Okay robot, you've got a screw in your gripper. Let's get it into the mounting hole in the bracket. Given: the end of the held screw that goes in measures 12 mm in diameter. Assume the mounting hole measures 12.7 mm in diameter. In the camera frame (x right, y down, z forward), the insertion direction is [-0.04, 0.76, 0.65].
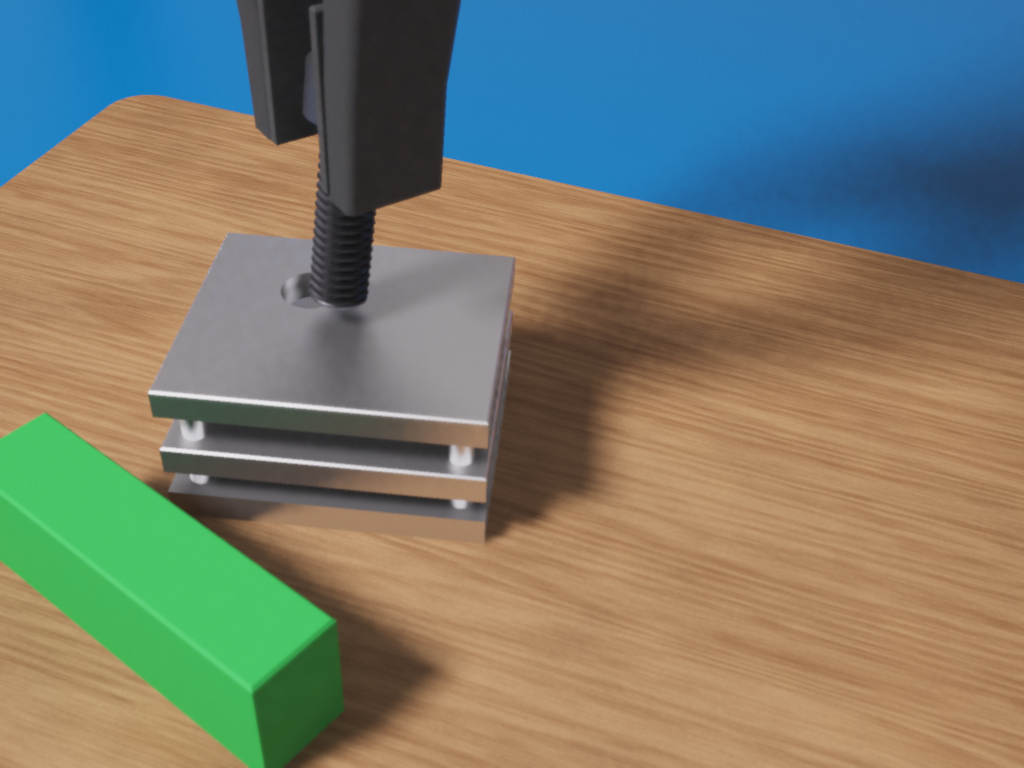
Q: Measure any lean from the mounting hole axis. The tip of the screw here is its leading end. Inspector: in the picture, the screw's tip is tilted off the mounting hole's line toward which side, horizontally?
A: Left

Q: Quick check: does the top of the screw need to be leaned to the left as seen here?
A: Yes.

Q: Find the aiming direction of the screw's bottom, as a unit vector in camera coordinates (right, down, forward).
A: [-0.15, 0.85, 0.51]

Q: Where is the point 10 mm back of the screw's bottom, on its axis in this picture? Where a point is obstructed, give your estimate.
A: (342, 251)

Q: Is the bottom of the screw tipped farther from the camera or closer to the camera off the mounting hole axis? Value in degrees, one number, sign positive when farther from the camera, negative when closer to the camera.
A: -8.1

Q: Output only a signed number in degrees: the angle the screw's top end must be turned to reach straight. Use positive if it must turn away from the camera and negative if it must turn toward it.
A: -8.1

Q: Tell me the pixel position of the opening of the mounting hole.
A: (311, 290)

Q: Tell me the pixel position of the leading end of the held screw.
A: (338, 296)

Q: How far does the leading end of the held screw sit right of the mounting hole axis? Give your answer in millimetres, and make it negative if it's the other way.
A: 5

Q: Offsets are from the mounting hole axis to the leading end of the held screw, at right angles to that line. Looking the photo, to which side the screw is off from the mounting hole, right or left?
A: Right

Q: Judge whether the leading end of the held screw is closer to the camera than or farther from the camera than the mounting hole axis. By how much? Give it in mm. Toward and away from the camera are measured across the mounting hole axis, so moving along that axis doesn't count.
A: 8 mm closer

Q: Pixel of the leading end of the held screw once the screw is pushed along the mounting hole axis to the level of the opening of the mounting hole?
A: (339, 313)

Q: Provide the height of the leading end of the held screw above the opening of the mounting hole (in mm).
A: 4

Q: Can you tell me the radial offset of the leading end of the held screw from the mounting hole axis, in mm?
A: 10
